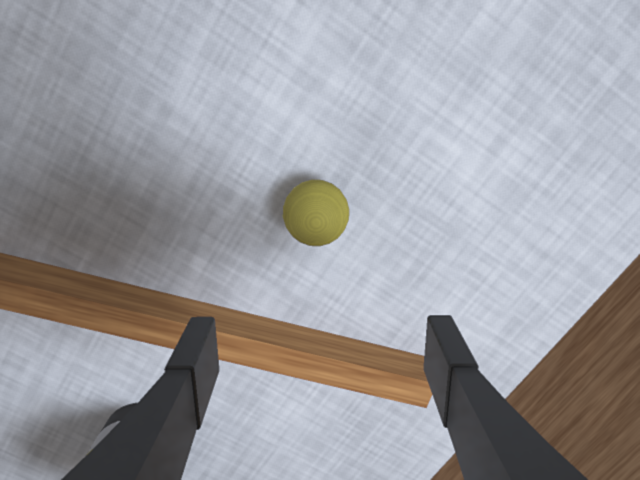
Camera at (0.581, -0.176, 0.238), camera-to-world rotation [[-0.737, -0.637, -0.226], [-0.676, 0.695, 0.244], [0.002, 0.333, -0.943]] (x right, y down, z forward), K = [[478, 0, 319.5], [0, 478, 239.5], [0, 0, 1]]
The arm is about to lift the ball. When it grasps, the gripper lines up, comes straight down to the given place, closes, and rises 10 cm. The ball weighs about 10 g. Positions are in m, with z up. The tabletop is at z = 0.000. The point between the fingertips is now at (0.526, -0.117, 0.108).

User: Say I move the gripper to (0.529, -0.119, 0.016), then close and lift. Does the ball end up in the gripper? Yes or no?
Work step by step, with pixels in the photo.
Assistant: Open fingertips: (251, 237) and (383, 236)
Their height above the table: 0.016 m
Way in: clear.
The fingers overlap it by 0.016 m from their tips.
Width at the pads: 0.031 m
Once gripped, the pads press on it about 10° from head-on.
Weight: about 10 g
Center of mass: (316, 213), 0.010 m horizontally from the middle of where it's gripped
The pads can hold that.
Answer: Yes
